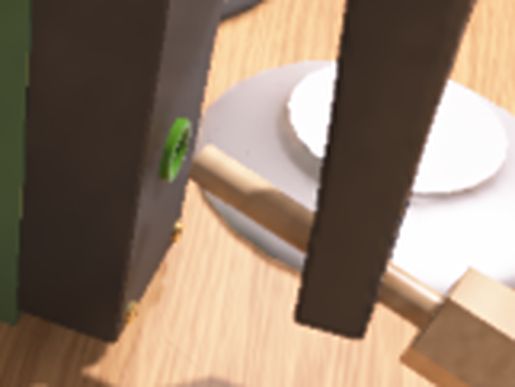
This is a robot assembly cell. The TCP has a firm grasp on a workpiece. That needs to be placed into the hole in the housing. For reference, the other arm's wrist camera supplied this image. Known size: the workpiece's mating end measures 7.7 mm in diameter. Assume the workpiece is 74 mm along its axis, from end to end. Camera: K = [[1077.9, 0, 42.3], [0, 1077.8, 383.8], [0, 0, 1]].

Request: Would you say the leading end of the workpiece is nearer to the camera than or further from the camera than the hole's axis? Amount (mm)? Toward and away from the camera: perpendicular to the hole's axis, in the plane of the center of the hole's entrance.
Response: Hard to tell from this view: somewhere between 9.0 mm nearer and 6.0 mm further. A closer look or another angle would help.
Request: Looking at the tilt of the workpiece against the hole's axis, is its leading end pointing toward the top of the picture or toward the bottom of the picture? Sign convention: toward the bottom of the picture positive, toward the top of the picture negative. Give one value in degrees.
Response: -15
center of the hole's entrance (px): (179, 152)
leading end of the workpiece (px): (198, 161)
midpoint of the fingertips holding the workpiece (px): (344, 285)
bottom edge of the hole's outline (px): (173, 172)
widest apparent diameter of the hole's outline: 42 px
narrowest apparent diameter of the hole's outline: 8 px
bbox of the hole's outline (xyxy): [172, 132, 187, 172]
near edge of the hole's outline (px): (176, 151)
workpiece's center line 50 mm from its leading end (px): (419, 304)
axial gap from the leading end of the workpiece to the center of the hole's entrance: 4.3 mm
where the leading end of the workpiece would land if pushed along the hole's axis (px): (177, 155)
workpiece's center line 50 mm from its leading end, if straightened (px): (453, 241)
